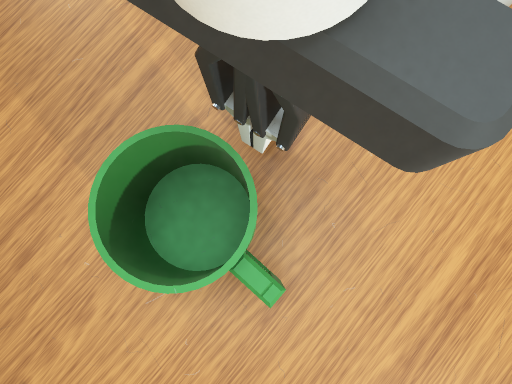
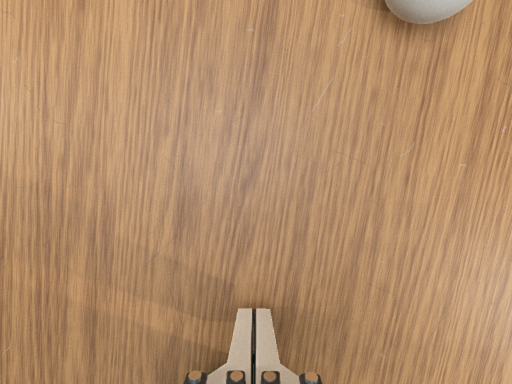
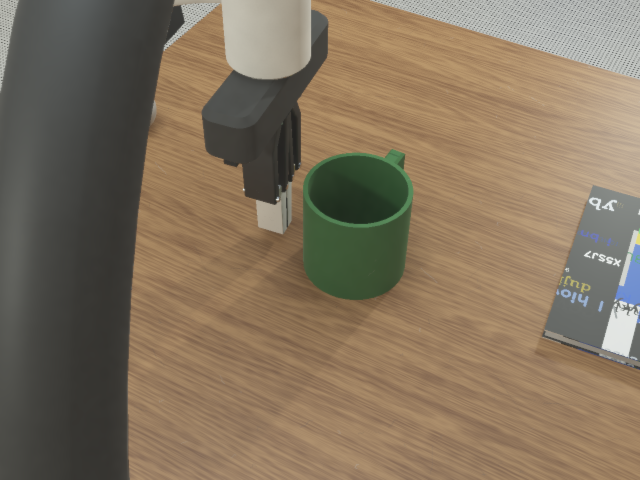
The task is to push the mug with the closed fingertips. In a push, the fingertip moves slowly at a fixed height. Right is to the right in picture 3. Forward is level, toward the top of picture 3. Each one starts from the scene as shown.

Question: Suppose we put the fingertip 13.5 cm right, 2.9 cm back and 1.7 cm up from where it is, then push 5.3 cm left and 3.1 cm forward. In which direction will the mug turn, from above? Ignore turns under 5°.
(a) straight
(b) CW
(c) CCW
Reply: c

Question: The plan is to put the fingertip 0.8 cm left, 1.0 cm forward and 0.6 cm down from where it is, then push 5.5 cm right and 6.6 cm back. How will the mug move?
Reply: It slides, and turns counterclockwise by about 40° (seen from above).

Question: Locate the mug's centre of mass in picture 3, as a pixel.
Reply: [359, 227]
